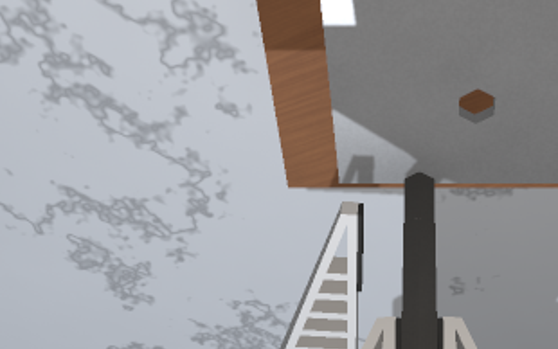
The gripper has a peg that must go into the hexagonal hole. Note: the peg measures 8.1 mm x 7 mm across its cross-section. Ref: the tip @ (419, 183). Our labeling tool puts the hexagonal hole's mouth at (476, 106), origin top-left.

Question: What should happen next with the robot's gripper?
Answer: Move the peg 14 mm to the right and 20 mm toward the viewer. Then slide it straight in.
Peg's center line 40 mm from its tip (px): (419, 311)
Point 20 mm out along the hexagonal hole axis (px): (482, 164)
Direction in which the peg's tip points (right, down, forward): [0.00, -0.75, 0.66]
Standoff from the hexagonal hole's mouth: 1 mm
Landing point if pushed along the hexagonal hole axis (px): (419, 181)
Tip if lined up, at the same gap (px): (477, 109)
